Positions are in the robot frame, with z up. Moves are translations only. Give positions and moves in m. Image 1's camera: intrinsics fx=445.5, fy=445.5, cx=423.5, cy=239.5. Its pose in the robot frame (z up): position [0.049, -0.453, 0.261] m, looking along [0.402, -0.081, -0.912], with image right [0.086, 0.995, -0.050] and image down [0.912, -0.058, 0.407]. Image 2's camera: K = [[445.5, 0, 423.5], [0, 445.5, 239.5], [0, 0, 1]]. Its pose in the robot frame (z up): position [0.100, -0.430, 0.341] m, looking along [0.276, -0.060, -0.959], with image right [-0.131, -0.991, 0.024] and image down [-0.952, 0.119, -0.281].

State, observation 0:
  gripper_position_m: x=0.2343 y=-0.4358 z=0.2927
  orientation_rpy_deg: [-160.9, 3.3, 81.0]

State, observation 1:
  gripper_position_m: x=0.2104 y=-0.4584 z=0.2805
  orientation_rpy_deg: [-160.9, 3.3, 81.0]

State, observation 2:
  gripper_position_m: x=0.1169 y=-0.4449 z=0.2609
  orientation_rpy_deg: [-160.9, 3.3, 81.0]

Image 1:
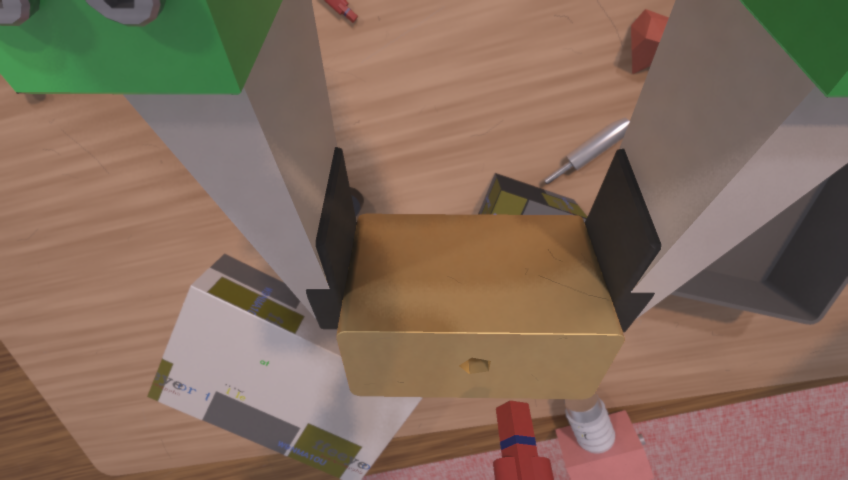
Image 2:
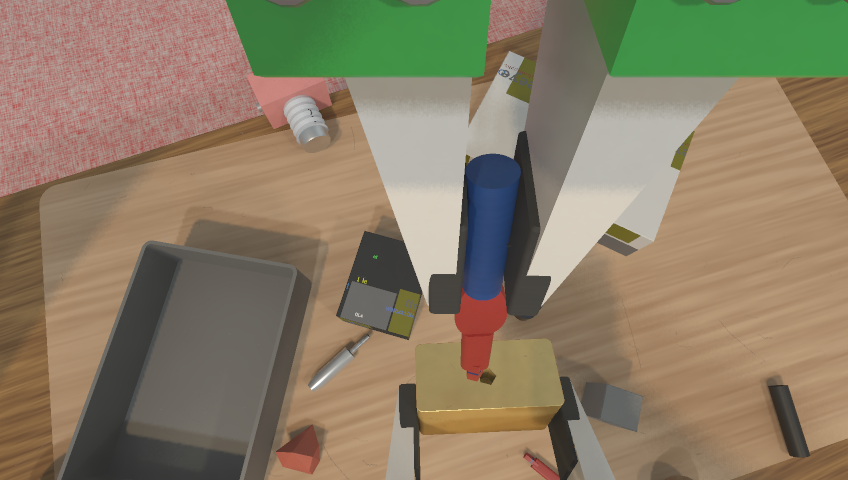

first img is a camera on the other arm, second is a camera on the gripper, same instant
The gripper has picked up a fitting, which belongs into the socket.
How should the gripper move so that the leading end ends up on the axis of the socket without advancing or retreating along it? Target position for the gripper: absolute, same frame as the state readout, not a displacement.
x=0.1182 y=-0.4497 z=0.2604
